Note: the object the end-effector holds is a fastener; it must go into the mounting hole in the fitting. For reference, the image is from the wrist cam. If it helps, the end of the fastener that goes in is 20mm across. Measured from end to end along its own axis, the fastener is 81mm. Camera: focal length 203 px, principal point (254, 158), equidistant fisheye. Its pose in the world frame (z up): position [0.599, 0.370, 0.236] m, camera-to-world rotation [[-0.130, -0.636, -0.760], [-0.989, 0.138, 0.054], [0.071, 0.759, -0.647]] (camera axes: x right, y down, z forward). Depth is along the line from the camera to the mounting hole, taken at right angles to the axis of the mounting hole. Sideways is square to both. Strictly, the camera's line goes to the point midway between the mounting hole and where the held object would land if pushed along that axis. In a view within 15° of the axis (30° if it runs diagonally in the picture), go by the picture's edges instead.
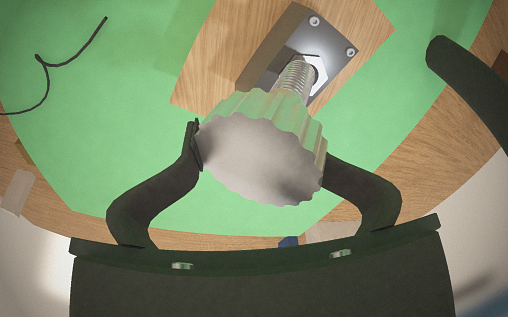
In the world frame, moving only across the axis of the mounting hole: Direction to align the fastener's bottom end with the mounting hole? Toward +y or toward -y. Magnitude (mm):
4.0 mm -y
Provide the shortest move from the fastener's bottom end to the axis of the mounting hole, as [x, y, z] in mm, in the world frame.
[-5.3, -4.0, 0.0]
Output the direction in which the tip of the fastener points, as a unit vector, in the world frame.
[-0.05, -0.43, -0.90]
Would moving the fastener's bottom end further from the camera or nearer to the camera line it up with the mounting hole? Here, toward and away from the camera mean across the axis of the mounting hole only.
Further
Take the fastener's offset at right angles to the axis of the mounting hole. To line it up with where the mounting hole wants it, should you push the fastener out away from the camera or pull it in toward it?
Push out
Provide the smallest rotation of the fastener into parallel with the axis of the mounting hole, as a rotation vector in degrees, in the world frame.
[25, -3, 0]
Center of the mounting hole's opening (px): (304, 76)
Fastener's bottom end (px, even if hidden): (300, 73)
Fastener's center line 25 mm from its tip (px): (291, 91)
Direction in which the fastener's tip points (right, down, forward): [0.37, -0.71, 0.60]
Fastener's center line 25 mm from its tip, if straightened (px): (311, 93)
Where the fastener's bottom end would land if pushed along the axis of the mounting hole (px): (298, 70)
